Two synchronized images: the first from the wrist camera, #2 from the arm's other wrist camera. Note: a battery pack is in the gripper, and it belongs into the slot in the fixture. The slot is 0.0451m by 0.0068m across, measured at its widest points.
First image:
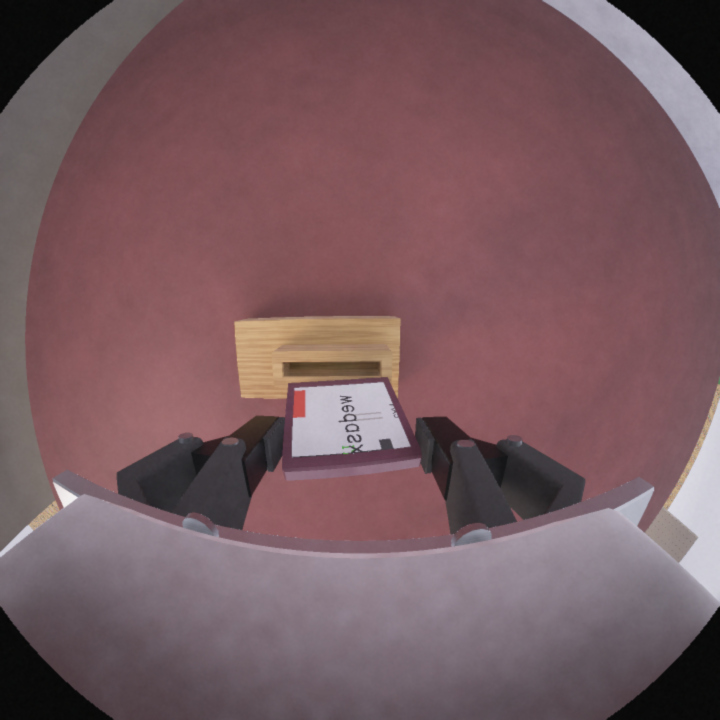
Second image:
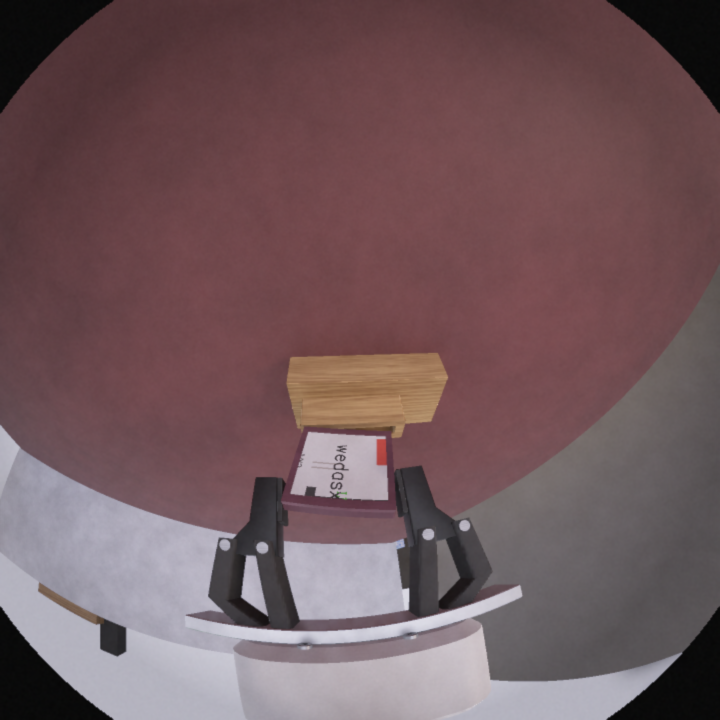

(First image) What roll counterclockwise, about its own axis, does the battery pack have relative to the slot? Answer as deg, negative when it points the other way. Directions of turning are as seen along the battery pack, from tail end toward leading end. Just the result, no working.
0

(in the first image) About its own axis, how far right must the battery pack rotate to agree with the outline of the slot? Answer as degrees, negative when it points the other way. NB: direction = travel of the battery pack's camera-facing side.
0

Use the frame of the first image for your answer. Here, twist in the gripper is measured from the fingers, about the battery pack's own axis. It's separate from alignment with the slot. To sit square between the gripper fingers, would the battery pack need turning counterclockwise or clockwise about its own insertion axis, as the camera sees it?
Counterclockwise

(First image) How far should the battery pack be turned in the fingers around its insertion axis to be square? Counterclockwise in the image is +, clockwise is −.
2°

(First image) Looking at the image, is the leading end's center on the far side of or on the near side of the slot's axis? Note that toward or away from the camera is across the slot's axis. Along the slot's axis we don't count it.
Far side

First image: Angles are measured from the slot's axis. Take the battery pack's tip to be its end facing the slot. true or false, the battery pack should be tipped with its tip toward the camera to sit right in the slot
false

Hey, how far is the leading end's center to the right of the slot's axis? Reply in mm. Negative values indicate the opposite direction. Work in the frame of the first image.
4.5

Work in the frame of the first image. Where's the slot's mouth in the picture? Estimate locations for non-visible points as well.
[331, 369]

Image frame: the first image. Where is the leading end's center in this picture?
[338, 384]

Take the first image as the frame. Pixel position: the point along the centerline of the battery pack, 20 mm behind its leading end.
[343, 413]

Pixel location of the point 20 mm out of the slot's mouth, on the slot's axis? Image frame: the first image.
[327, 382]

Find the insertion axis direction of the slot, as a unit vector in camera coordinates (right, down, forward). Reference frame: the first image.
[-0.04, -0.22, 0.98]

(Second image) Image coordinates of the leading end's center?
[347, 432]

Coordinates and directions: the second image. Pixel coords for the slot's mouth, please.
[353, 432]

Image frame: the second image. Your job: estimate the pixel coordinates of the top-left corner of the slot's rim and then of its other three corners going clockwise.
[310, 430], [395, 426], [393, 433], [312, 436]

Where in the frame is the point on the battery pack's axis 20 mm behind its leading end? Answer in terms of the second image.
[343, 461]

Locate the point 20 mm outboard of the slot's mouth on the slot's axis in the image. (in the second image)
[355, 465]

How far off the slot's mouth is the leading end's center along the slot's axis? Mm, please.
3.9 mm

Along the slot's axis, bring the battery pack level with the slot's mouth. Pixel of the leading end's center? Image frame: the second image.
[347, 426]

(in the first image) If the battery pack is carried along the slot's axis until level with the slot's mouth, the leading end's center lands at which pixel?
[338, 382]
